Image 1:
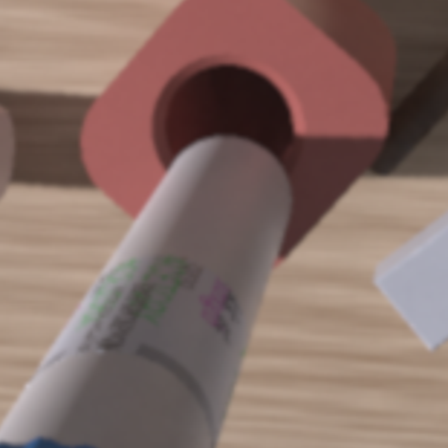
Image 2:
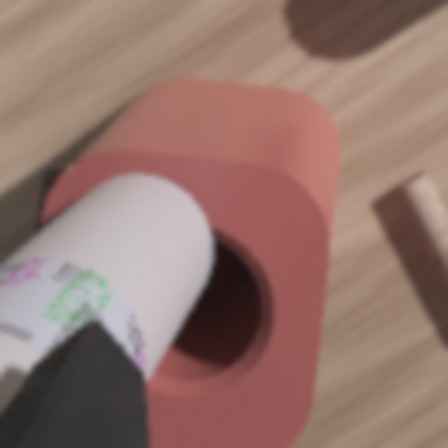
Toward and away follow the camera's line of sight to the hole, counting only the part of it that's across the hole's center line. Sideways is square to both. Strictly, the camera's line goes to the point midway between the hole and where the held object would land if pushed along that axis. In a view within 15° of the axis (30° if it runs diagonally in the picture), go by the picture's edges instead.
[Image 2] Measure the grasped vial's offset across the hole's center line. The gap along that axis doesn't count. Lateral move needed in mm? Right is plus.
10.5 mm
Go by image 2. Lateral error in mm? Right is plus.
-10.5 mm
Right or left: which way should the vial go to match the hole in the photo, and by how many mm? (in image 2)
Right, 10.5 mm
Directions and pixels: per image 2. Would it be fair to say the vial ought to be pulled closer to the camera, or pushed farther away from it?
pushed
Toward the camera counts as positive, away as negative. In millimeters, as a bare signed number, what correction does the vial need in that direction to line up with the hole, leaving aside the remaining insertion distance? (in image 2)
-5.8
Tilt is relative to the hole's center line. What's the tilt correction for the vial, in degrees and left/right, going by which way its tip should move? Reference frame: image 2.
2° left
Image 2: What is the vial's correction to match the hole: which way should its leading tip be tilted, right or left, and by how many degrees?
Left, 2 degrees
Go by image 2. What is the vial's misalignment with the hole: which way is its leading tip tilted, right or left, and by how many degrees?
Right, 2 degrees
